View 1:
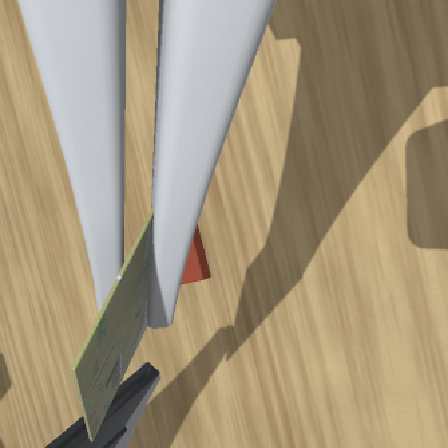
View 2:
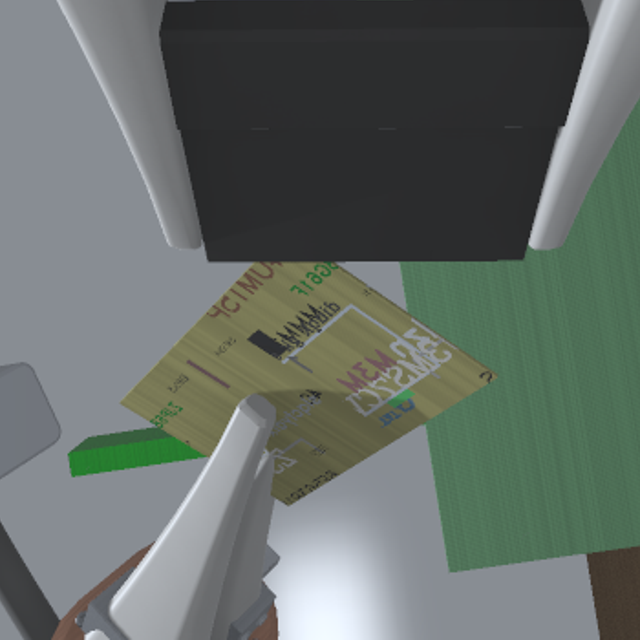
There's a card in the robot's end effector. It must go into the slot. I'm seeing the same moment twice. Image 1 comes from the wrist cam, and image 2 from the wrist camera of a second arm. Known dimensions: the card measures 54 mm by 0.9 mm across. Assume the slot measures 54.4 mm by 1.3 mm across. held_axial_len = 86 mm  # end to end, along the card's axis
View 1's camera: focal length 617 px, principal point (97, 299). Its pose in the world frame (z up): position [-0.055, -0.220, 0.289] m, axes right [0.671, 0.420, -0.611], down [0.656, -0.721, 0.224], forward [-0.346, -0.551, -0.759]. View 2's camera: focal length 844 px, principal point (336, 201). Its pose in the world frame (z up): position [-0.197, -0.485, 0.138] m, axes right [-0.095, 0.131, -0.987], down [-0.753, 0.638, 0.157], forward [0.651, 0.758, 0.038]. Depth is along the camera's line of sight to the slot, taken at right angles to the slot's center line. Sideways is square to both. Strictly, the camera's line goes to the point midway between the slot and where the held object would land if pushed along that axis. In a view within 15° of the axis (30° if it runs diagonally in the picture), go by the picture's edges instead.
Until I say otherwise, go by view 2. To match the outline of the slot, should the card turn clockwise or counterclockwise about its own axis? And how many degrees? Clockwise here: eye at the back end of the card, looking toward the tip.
clockwise, 18 degrees
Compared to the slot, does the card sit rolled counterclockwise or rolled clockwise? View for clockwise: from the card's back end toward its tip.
counterclockwise
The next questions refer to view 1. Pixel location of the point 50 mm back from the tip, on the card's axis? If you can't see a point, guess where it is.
(130, 312)
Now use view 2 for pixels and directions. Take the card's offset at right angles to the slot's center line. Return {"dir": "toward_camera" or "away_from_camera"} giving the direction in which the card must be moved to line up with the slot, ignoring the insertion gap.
{"dir": "away_from_camera"}
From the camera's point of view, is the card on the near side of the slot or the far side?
The near side.
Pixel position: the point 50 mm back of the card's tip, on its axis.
(272, 402)
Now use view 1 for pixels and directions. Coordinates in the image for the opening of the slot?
(107, 406)
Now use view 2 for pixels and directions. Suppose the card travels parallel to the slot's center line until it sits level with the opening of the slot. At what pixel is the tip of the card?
(398, 262)
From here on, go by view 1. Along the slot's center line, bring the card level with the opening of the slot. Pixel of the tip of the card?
(111, 391)
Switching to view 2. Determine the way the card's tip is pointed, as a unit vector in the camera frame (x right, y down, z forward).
[0.54, -0.54, -0.64]
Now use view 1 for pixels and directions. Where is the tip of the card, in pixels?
(127, 365)
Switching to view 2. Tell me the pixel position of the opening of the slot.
(365, 249)
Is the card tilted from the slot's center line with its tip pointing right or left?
right
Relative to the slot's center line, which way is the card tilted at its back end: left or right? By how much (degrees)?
left, 33 degrees
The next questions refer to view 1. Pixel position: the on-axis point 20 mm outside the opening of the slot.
(130, 369)
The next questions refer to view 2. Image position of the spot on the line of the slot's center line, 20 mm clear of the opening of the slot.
(363, 308)
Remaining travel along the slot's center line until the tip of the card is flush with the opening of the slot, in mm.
14 mm
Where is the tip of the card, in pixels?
(395, 305)
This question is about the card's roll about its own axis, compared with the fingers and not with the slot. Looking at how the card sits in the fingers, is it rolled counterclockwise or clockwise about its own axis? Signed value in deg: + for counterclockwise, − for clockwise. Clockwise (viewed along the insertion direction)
-26
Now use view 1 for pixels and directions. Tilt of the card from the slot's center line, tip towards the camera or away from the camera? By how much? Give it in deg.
away, 33 degrees
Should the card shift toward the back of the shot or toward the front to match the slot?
Toward the front
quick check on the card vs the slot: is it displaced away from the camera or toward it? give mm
away from the camera, 7 mm
